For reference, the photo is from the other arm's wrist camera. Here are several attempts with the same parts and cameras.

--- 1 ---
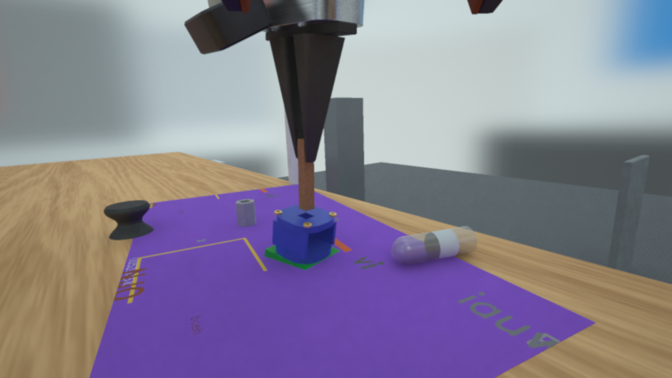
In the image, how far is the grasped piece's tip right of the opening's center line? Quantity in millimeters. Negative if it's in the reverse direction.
0
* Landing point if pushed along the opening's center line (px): [306, 214]
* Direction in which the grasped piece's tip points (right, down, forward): [-0.01, 0.97, 0.25]

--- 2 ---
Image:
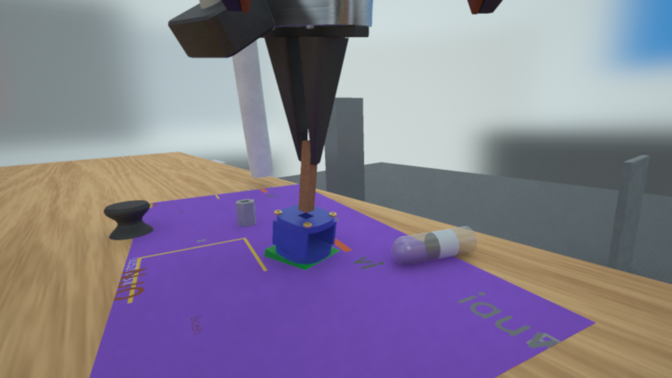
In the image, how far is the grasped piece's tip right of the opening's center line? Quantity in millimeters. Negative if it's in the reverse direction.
0
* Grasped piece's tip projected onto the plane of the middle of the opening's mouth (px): [305, 215]
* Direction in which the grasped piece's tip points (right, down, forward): [-0.09, 0.95, 0.30]

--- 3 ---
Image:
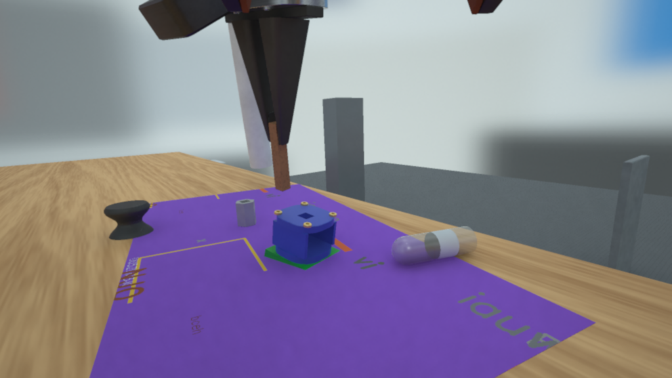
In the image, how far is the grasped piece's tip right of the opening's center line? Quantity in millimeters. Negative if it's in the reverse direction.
-20
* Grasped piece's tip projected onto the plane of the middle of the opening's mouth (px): [282, 206]
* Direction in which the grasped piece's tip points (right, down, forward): [0.03, 0.92, 0.38]

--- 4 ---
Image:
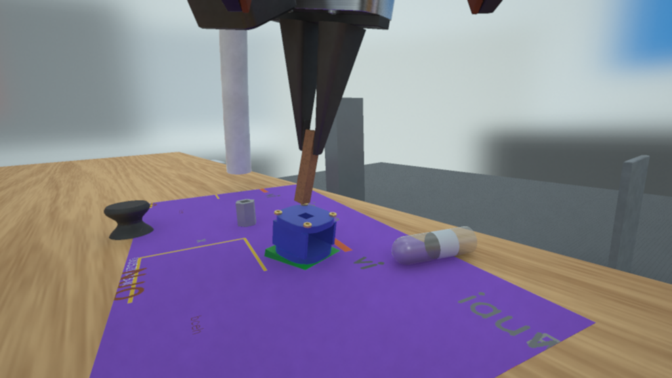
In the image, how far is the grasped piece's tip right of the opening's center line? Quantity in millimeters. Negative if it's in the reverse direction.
-4
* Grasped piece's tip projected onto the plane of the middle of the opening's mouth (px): [301, 217]
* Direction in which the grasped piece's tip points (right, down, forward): [-0.19, 0.95, 0.25]

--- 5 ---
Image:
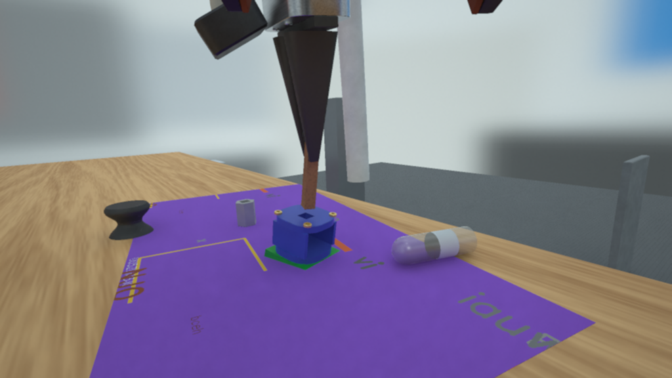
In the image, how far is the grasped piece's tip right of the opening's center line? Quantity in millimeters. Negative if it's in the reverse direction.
1
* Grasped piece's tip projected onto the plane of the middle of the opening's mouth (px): [307, 215]
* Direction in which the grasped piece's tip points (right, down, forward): [-0.09, 0.95, 0.31]

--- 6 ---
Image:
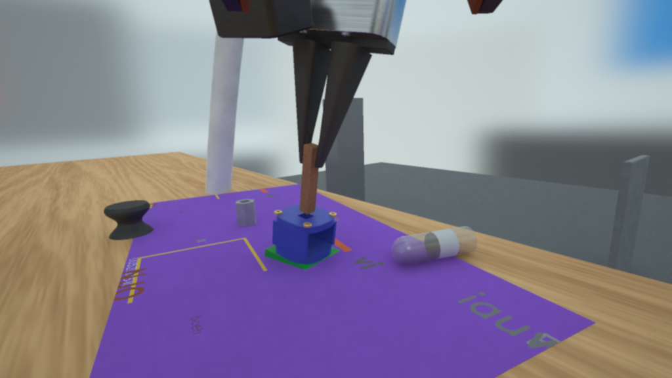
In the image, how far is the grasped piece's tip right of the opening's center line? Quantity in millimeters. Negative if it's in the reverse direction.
1
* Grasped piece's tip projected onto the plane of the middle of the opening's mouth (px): [307, 213]
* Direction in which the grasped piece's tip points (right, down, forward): [-0.10, 0.91, 0.39]

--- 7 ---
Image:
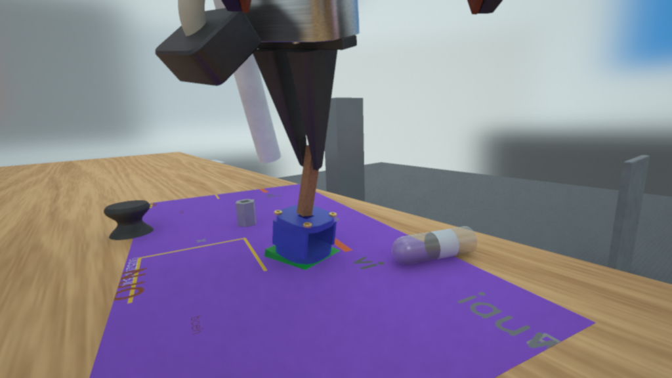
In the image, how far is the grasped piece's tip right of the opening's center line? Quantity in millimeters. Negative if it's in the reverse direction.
-2
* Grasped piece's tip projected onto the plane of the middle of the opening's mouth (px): [304, 215]
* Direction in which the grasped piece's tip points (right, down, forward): [-0.16, 0.96, 0.24]

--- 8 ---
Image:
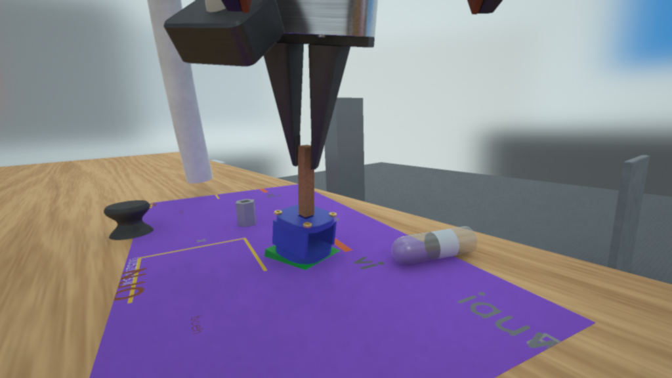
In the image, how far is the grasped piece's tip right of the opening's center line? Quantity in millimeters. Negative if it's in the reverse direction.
0
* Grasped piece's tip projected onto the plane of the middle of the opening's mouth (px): [306, 215]
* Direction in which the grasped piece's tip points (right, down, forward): [-0.02, 0.96, 0.29]
